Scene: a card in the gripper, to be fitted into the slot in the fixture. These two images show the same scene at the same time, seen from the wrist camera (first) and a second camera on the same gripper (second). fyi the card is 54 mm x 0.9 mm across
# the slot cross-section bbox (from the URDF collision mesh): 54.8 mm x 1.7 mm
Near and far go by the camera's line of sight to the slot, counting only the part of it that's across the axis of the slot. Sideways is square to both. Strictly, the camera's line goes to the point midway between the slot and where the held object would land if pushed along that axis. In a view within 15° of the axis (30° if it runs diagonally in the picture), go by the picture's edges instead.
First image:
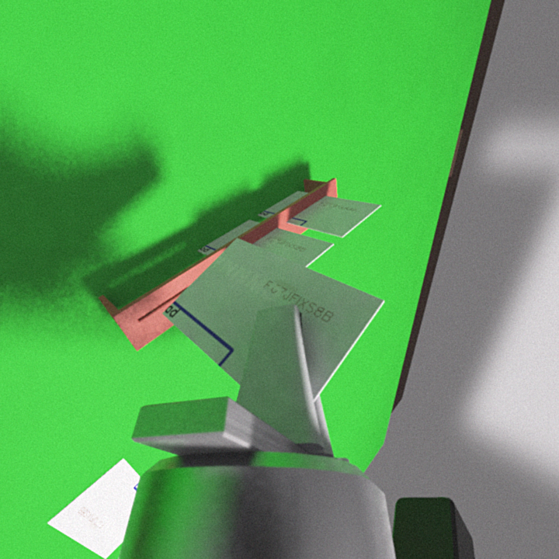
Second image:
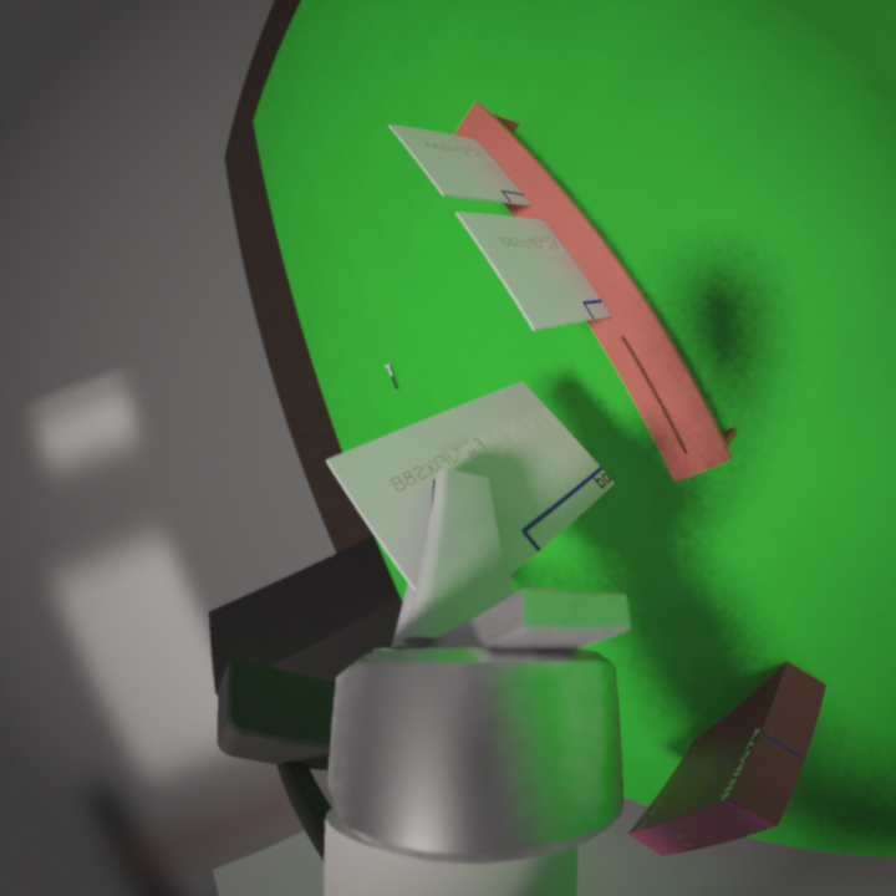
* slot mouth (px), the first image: [179, 294]
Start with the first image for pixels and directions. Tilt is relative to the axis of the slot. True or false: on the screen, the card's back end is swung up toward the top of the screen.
False
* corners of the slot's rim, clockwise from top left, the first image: [139, 319], [212, 270], [213, 272], [140, 321]
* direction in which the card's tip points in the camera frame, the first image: [-0.70, -0.35, 0.62]
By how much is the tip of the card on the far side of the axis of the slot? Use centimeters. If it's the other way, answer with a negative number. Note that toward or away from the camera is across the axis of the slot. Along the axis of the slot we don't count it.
-1.93
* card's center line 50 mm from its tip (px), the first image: [268, 315]
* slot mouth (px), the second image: [655, 394]
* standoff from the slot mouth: 3.24 cm
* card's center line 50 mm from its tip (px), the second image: [477, 484]
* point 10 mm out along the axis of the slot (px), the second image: [645, 400]
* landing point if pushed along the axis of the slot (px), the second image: [607, 409]
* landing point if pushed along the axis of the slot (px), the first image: [170, 257]
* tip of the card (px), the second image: [567, 431]
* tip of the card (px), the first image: [201, 274]
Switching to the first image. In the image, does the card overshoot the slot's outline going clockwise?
No.
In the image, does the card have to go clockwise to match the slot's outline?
Yes.
